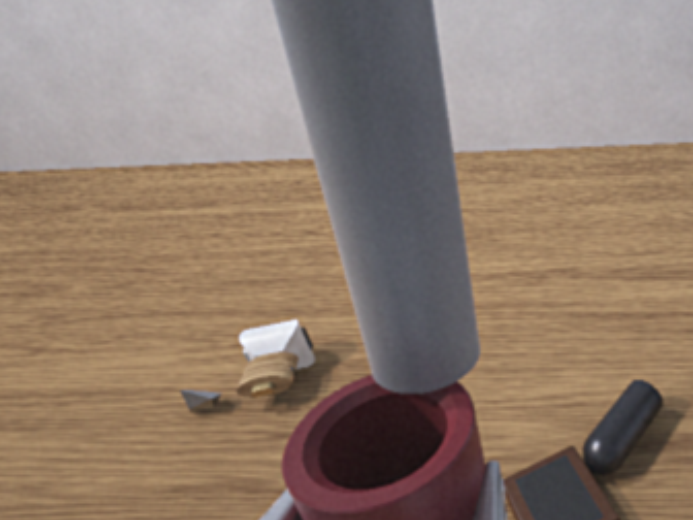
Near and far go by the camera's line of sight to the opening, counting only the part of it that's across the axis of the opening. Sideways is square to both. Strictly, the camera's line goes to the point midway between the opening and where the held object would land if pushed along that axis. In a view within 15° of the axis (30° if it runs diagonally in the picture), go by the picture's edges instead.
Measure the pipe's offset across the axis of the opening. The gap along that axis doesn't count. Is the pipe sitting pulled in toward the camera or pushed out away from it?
Pushed out away from the camera, 15 mm.
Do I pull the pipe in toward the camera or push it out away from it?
Pull it in toward the camera, 15 mm.
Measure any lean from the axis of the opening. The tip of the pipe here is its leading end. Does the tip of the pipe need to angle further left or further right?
Further right
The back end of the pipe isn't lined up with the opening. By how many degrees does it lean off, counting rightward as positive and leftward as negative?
+1.9°
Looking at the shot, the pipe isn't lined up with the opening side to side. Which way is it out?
Right
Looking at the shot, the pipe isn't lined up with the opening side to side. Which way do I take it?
Left
